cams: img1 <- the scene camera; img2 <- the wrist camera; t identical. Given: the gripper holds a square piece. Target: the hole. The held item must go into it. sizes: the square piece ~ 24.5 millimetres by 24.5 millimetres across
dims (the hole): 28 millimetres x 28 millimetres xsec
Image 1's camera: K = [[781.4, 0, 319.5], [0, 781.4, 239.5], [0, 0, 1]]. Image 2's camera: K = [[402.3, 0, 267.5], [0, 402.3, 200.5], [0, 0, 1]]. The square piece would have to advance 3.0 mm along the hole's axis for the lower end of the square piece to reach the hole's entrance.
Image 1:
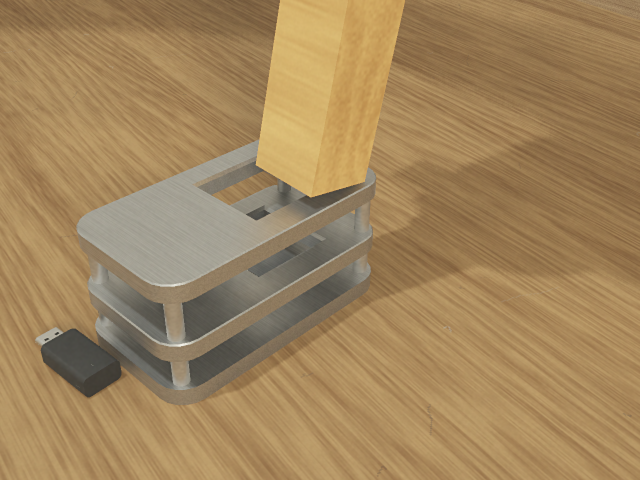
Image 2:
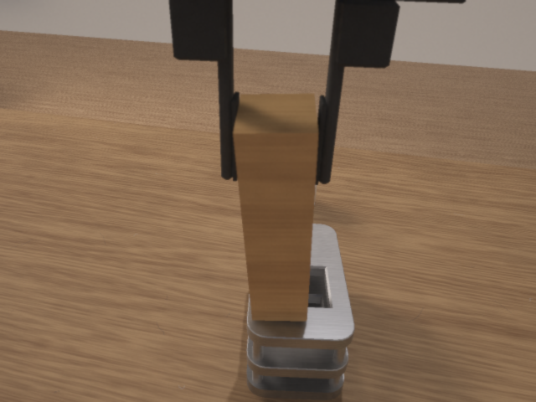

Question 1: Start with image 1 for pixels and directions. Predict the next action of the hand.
Tilt the square piece's rear end 10° left and 5° to the near side, pivoting on its tip. Move the square piece 16.0 mm left and 1.4 mm to the near side. Then slide it straight in.
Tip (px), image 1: (310, 173)
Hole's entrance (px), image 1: (259, 184)
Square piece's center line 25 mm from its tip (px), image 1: (324, 97)
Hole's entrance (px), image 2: (299, 284)
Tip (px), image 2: (279, 297)
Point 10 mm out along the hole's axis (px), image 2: (301, 269)
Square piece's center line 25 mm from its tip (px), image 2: (279, 263)
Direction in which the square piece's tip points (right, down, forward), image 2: [0.03, 0.75, 0.66]
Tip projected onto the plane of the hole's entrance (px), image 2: (279, 302)
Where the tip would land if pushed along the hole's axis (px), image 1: (310, 181)
